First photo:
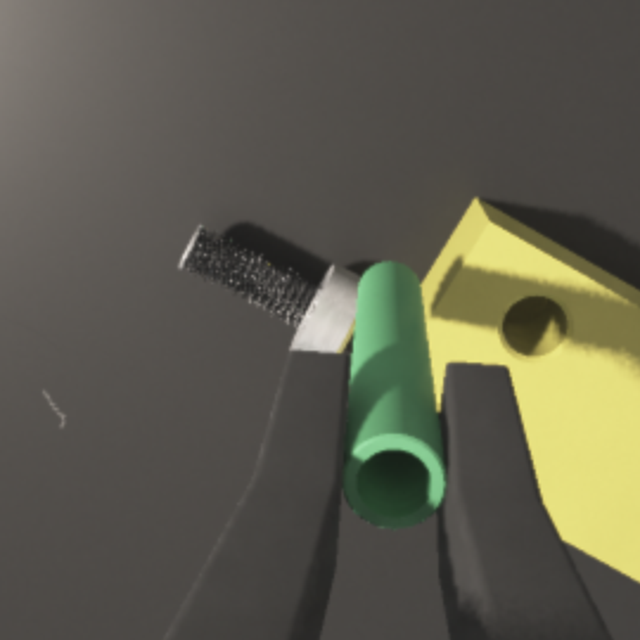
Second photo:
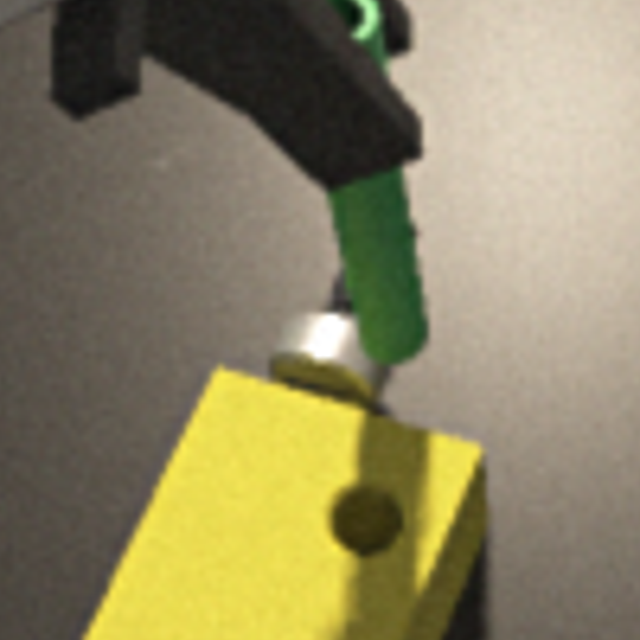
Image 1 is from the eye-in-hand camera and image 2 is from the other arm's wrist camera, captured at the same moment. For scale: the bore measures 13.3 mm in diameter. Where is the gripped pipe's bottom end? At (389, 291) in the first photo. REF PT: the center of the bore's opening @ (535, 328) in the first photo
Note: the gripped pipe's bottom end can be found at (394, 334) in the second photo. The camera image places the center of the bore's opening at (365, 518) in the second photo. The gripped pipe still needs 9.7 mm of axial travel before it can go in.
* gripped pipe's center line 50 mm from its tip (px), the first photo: (391, 383)
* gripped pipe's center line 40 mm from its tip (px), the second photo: (368, 200)
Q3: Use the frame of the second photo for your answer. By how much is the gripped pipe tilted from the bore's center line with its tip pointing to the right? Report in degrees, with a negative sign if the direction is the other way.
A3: 1
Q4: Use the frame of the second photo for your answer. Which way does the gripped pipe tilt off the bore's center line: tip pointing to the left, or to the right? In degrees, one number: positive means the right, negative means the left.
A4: 1
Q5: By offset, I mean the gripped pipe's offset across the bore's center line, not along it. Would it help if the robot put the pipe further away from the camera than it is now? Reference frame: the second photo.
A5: No
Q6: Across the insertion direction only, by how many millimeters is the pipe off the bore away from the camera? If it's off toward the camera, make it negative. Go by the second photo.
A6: +30.0 mm
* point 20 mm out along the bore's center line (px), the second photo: (353, 464)
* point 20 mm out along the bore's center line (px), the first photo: (551, 359)
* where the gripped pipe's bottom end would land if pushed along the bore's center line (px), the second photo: (399, 363)
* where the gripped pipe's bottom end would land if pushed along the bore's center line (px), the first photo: (389, 279)
